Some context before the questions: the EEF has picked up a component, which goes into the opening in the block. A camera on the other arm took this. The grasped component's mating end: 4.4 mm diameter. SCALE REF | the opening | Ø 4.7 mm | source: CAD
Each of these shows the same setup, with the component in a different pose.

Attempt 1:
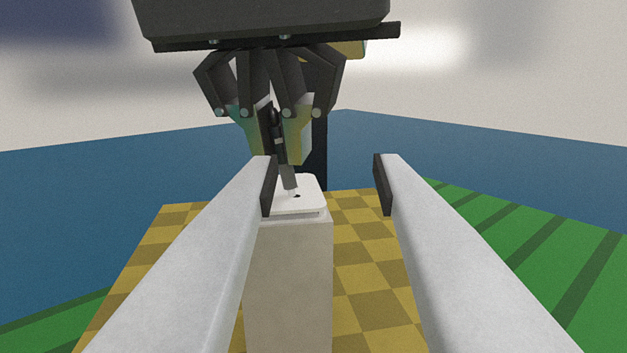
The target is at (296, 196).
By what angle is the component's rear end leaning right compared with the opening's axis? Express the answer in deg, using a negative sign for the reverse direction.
-10
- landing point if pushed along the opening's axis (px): (292, 196)

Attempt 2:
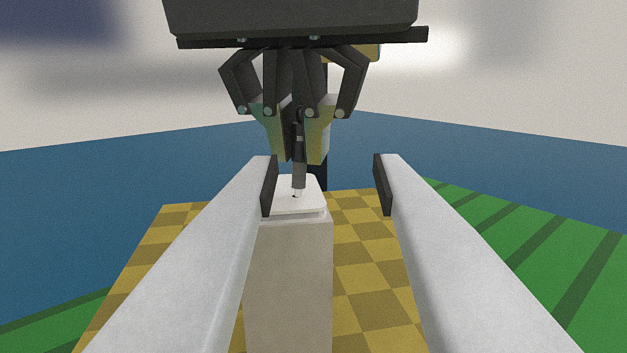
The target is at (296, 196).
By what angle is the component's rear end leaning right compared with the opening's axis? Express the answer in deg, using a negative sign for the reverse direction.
4
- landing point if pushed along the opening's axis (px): (298, 196)

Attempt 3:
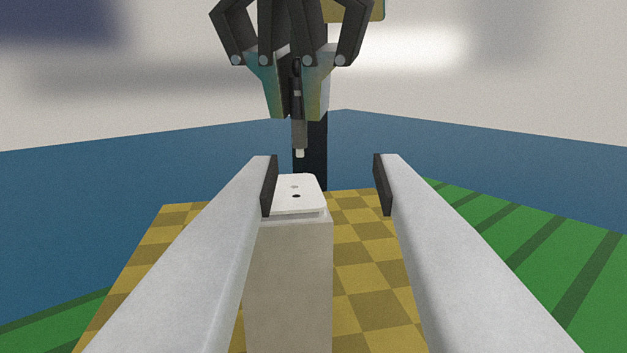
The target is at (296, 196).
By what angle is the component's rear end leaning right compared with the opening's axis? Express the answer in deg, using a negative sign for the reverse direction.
0
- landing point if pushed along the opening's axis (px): (301, 197)

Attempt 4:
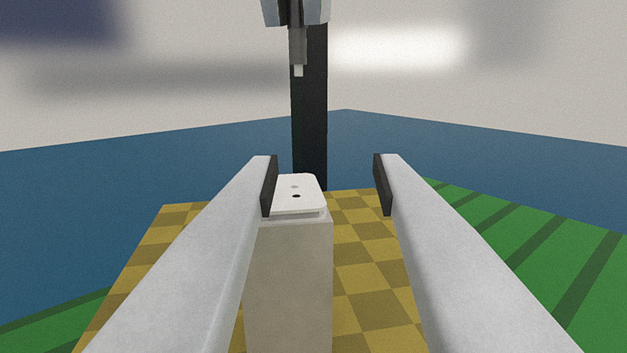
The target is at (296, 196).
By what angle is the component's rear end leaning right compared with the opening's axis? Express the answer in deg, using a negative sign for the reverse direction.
0
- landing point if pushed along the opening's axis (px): (301, 200)

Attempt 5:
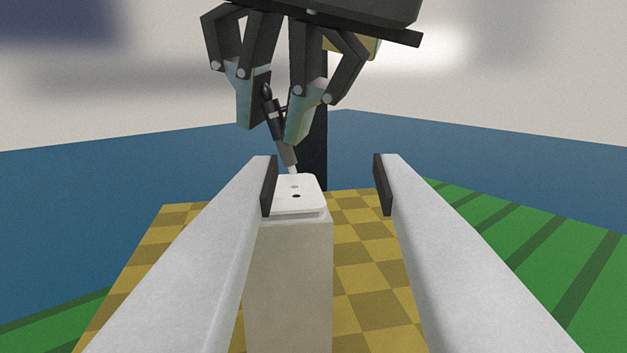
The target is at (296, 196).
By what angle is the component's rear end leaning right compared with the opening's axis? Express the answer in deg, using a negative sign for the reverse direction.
-16
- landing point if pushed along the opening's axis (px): (294, 196)

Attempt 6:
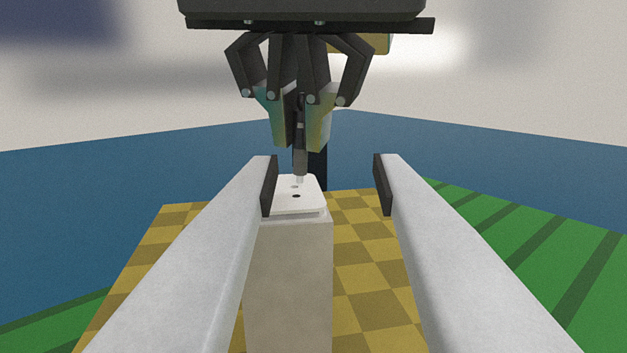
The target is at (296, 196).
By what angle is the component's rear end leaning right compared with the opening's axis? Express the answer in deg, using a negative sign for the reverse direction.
3
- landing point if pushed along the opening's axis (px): (299, 193)

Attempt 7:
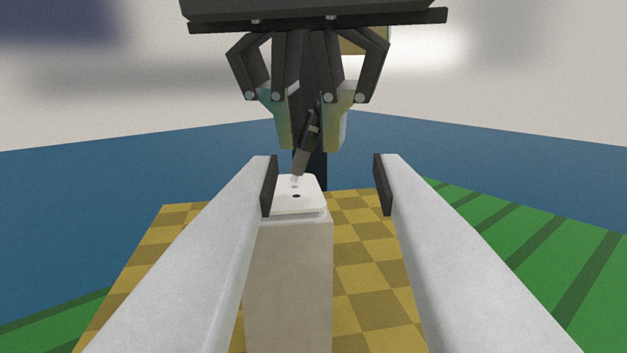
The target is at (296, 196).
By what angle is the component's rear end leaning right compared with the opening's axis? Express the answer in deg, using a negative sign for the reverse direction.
19
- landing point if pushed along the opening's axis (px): (293, 194)

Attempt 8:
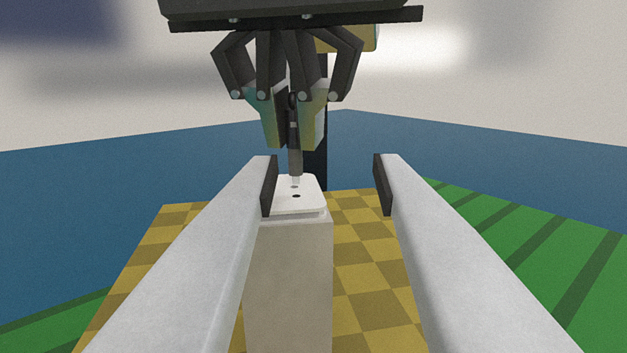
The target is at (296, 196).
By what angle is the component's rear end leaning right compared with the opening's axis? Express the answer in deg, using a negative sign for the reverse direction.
0
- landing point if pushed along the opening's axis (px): (296, 196)
